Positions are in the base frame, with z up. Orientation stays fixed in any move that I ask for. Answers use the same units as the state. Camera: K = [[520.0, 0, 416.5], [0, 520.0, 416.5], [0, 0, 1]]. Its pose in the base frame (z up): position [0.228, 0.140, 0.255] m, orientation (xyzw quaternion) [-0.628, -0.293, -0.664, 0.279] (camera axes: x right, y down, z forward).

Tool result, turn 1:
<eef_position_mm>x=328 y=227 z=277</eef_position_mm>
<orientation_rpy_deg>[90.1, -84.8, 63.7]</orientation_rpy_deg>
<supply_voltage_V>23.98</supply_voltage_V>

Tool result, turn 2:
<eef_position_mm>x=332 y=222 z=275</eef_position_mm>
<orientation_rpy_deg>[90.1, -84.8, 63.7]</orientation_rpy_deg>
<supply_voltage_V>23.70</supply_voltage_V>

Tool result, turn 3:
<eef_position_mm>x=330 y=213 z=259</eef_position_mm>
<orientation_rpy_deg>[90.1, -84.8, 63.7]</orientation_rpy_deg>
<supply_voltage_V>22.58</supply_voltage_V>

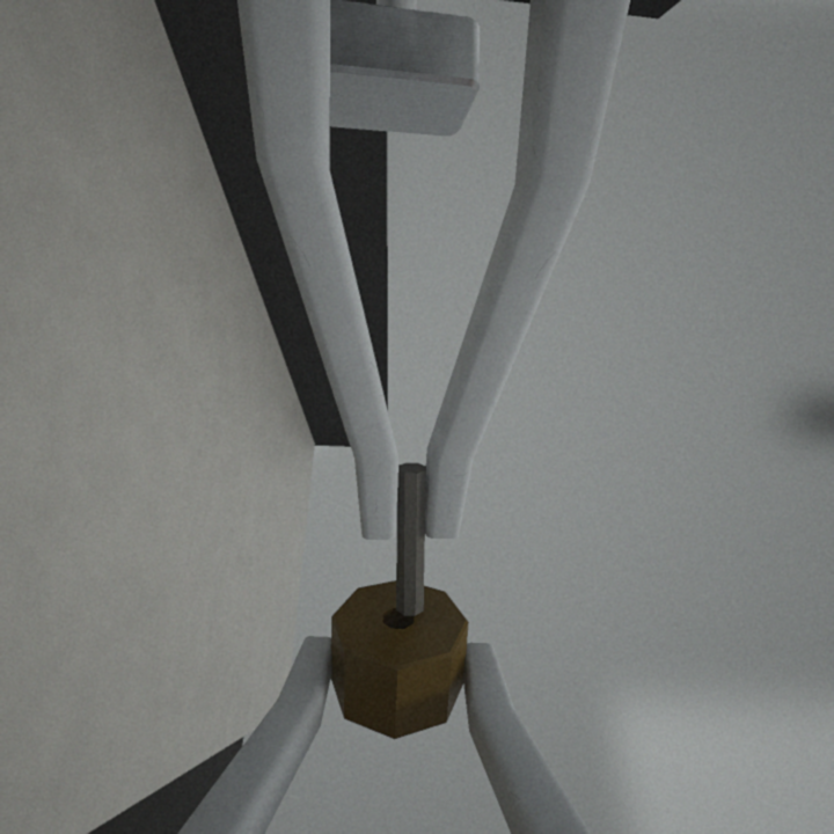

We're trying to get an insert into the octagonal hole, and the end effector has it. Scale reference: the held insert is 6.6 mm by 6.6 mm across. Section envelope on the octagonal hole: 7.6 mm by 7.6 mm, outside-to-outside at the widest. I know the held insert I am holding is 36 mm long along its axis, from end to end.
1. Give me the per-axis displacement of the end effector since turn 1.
x=2 y=-14 z=-18

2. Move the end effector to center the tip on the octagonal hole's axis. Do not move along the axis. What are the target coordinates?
x=329 y=211 z=256
